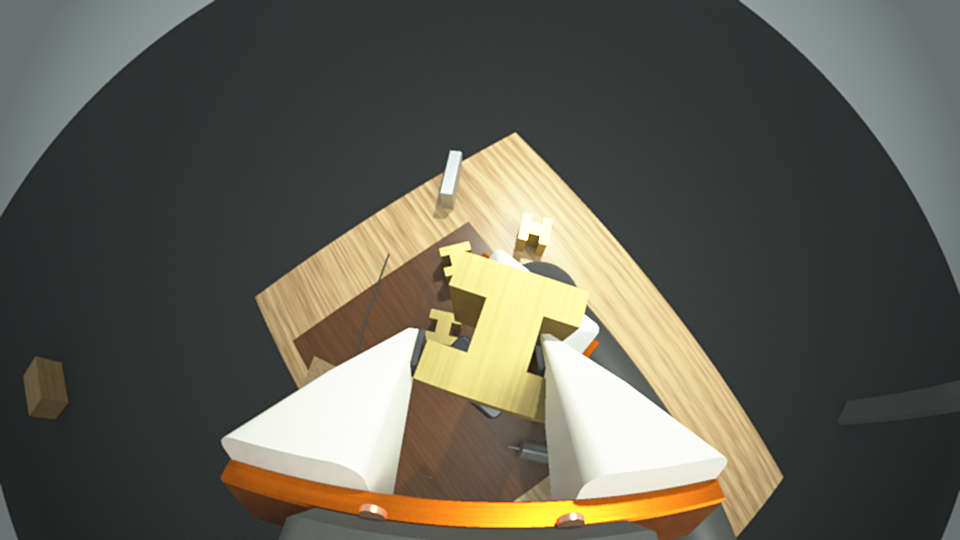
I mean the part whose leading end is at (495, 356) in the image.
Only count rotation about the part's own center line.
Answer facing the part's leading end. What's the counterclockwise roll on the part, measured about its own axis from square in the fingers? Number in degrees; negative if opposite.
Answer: +17

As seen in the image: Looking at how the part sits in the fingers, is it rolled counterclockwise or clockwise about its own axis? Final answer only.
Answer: clockwise

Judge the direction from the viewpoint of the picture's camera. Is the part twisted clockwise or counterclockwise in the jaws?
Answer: clockwise

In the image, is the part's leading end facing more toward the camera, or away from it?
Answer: away

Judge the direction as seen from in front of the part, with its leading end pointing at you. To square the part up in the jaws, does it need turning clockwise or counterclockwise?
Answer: clockwise
